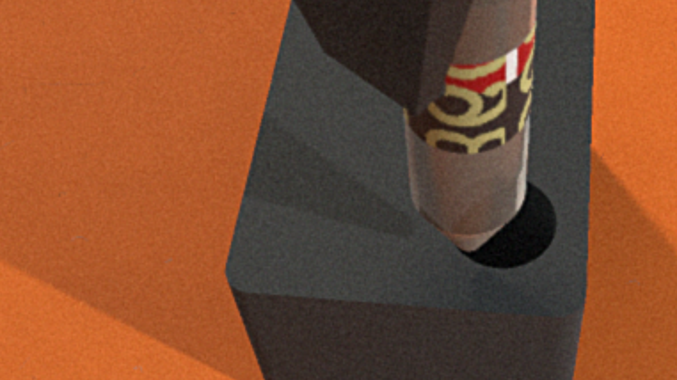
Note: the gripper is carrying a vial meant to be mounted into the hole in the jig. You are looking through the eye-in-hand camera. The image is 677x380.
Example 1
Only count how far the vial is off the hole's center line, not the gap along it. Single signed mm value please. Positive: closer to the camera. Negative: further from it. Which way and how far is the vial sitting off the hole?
8
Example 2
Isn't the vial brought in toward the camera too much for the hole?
Yes
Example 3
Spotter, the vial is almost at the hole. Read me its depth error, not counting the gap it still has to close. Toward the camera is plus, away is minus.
+8 mm
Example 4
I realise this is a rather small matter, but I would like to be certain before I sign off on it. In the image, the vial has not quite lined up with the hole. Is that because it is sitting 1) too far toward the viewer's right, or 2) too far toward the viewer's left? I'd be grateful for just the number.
2
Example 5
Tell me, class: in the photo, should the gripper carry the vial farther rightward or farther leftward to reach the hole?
It should carry it farther rightward.
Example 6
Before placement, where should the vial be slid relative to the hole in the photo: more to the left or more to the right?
It should be slid more to the right.
